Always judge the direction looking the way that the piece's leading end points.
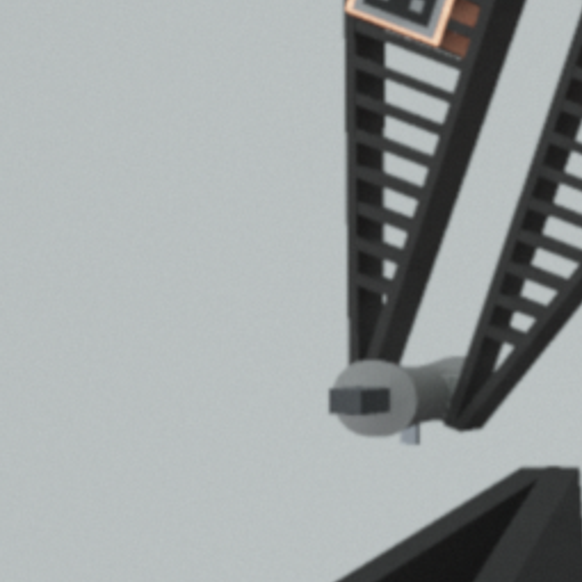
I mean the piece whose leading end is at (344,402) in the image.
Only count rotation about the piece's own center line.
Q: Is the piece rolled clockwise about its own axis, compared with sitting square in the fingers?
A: Yes
